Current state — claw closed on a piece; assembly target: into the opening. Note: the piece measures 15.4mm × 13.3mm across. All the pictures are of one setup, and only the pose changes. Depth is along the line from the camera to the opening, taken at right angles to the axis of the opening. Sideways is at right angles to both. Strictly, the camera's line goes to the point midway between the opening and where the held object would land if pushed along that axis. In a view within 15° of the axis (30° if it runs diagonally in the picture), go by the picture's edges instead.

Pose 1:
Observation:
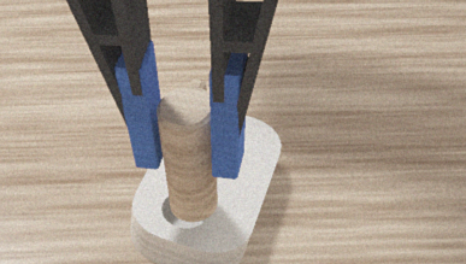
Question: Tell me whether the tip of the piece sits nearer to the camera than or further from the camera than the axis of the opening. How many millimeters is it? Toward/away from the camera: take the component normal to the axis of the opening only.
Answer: 1 mm nearer
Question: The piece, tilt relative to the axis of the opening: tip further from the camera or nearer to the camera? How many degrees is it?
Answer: 6° further
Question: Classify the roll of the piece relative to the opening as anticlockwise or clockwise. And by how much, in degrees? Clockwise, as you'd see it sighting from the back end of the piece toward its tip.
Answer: 2° clockwise
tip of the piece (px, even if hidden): [193, 204]
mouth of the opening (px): [184, 209]
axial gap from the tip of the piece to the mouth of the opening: 5 mm

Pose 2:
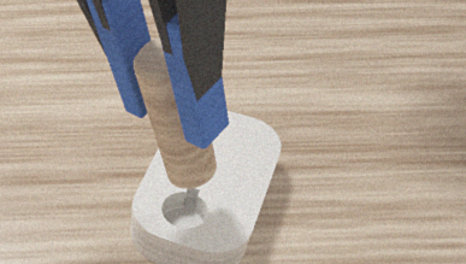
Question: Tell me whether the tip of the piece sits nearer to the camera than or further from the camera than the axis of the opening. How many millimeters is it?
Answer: 0 mm
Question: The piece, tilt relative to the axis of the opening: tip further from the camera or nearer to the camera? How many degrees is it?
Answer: 5° further
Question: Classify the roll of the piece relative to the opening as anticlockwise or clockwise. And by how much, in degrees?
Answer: 0°
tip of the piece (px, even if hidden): [192, 171]
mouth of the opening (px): [184, 209]
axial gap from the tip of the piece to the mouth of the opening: 16 mm

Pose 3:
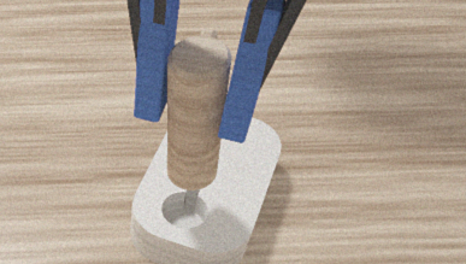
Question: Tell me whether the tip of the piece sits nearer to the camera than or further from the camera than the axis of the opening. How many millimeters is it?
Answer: 0 mm
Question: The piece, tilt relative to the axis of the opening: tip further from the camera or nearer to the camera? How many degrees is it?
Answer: 4° further
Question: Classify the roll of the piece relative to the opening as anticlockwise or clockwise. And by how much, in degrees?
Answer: 3° anticlockwise
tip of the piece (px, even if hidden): [191, 172]
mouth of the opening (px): [184, 209]
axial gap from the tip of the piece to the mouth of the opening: 16 mm

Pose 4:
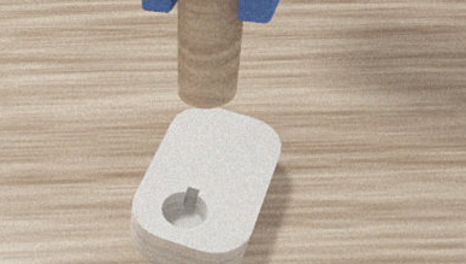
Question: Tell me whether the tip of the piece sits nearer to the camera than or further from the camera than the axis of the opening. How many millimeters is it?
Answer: 0 mm
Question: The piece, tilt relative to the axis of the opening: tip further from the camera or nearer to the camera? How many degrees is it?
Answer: 4° nearer
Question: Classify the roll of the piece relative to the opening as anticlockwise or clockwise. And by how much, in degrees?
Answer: 0°
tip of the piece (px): [206, 93]
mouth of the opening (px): [184, 209]
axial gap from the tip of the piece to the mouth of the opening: 42 mm

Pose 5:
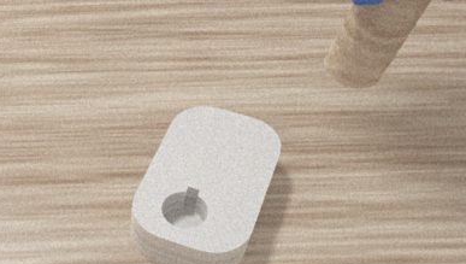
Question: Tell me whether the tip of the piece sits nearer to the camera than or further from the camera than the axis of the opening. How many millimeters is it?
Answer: 17 mm further
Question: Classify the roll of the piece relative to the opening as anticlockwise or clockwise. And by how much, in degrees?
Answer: 12° anticlockwise
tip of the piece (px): [350, 71]
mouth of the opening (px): [184, 209]
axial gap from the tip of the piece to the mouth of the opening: 43 mm

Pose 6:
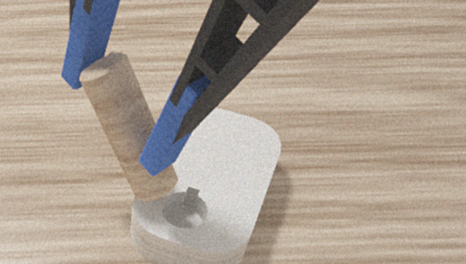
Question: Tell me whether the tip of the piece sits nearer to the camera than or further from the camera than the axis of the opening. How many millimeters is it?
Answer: 2 mm further
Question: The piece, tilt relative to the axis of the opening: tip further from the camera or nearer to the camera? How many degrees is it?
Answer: 17° nearer
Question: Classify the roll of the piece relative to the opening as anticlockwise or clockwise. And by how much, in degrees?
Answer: 3° anticlockwise
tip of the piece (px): [157, 189]
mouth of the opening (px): [184, 209]
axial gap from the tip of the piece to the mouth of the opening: 5 mm

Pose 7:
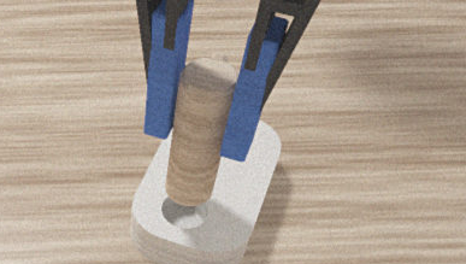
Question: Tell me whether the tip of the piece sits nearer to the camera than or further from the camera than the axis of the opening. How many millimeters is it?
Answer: 0 mm
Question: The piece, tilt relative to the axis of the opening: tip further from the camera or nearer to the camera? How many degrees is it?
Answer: 0°
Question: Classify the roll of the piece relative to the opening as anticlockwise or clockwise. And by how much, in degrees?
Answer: 0°
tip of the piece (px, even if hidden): [188, 189]
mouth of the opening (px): [184, 209]
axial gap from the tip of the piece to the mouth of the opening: 9 mm
